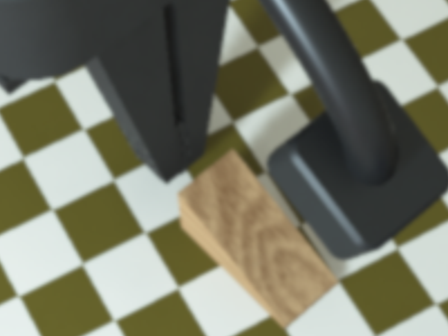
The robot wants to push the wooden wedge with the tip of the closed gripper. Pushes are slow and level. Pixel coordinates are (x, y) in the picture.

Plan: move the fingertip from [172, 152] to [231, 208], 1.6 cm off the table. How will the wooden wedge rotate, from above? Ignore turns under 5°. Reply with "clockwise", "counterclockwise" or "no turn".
no turn
